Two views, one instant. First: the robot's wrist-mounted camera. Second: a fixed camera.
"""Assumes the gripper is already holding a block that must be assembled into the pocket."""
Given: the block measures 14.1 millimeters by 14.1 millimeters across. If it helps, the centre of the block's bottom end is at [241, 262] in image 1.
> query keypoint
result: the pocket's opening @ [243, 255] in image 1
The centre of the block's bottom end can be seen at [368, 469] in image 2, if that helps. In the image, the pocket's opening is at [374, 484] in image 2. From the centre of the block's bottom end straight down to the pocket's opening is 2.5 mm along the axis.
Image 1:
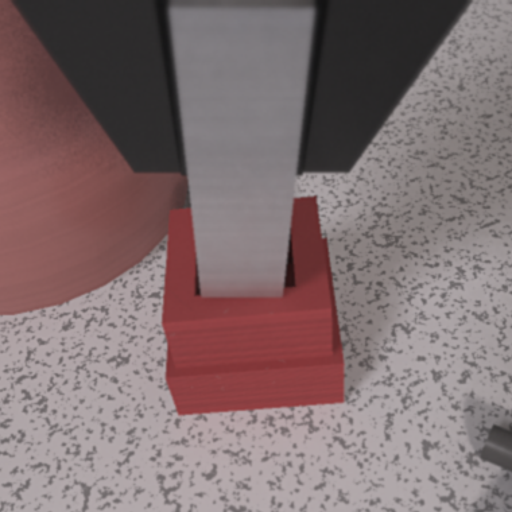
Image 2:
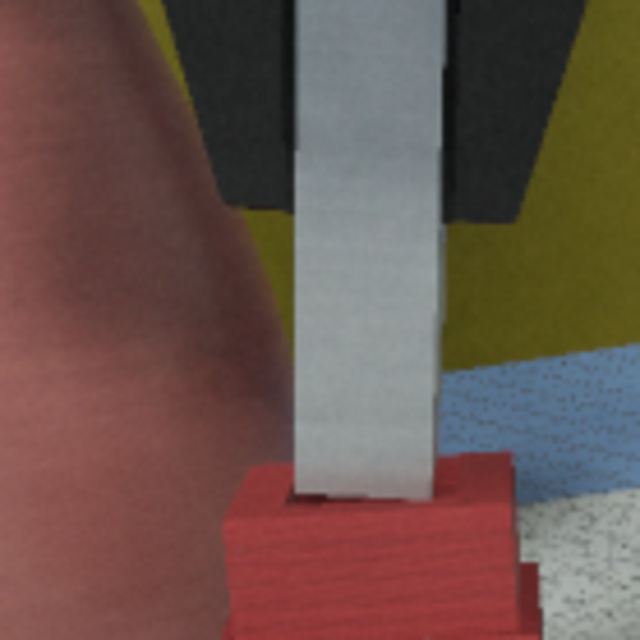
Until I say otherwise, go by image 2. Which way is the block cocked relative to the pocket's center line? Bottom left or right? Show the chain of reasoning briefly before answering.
Bottom at [368, 469]
30 mm back along its center line: [373, 199]
If it were straight, that would be at [345, 185]
The difference has a component of 26.6 px right
At about 9.87 px/mm, that's 26.6 / 9.87 = 2.7 mm
Its top leans asin(2.7 / 30) = 5° that way, so its bottom points left
Answer: Left

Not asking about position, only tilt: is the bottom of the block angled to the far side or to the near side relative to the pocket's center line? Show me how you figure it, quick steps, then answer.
If it were straight, the block would be seen about 79° from end-on
It's seen about 66° from end-on
Its top leans 79 - 66 = 13° to the near side, so its bottom points to the far side
Answer: Far side

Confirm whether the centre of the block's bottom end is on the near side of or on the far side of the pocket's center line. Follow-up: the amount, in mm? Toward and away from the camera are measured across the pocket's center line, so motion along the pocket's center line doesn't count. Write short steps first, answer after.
Image 2: bottom at [368, 469], pocket at [374, 484]
Image 1: bottom at [241, 262], pocket at [243, 255]
Let g be the gap along the axis, d the offset away from image 2's camera, and s the offset to the right in image 2
s ≈ -0.5 mm
In image 2 it looks 1.6 mm out along the axis: 0.98 g + 0.19 d = 1.6
In image 1 it looks -1.3 mm out along the axis: 0.71 g + 0.7 d - 0.01 s = -1.3
Solving: g = 2.5 mm, d = -4.4 mm
Answer: Near side, 4.4 mm
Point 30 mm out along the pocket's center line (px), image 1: [221, 115]
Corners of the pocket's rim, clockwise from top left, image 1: [196, 226], [289, 217], [296, 286], [194, 296]
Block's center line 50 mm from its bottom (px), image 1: [241, 29]
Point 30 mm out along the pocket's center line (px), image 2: [351, 204]
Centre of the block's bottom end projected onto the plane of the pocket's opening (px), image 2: [370, 492]
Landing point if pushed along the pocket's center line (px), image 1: [243, 272]
